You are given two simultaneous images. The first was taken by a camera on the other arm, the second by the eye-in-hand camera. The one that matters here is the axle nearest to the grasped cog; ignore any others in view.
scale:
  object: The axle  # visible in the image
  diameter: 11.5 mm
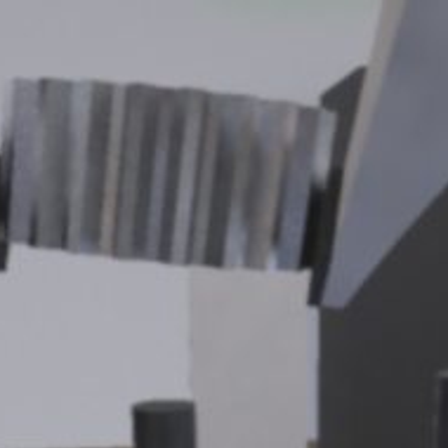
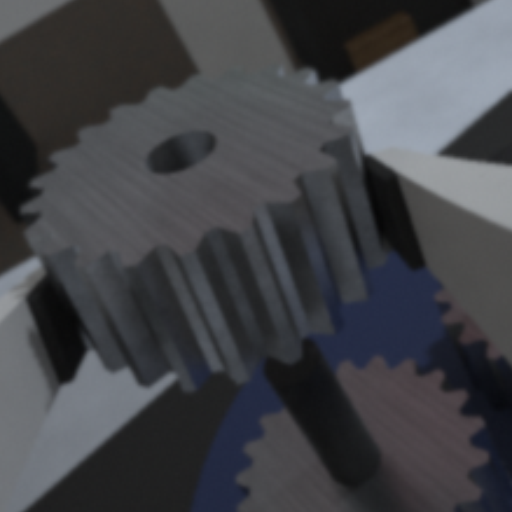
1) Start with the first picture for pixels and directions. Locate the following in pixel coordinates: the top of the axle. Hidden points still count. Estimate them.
[163, 405]
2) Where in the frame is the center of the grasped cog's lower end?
[154, 251]
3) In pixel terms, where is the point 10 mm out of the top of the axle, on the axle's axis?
[161, 348]
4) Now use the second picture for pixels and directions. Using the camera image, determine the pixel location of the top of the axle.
[291, 361]
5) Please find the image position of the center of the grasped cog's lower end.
[228, 267]
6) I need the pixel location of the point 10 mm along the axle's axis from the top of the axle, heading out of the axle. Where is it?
[268, 325]
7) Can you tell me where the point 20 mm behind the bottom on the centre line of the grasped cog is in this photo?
[188, 171]
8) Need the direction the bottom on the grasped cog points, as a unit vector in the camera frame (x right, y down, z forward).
[0.33, 0.80, 0.50]
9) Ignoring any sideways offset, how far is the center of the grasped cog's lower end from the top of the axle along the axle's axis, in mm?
26.3 mm
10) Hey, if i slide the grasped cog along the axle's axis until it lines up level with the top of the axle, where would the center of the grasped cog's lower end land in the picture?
[291, 367]
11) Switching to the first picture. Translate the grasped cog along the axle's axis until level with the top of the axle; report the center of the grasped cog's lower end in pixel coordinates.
[160, 406]
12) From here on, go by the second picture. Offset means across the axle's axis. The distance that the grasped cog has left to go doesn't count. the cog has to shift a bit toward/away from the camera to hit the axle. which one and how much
away, 1.4 mm
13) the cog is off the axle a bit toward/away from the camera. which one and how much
toward, 1.4 mm
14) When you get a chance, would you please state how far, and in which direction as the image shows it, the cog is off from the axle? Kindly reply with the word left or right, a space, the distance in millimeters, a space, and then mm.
left 0.7 mm
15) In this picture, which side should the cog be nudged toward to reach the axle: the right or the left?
It should be nudged toward the right.
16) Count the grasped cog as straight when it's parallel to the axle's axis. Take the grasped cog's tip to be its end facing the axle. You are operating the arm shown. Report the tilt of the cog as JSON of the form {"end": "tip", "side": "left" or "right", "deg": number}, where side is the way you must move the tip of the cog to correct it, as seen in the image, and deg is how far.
{"end": "tip", "side": "right", "deg": 8}
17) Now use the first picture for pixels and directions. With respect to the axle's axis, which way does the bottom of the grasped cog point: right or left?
Left
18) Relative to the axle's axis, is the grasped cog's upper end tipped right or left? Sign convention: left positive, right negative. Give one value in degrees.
-8
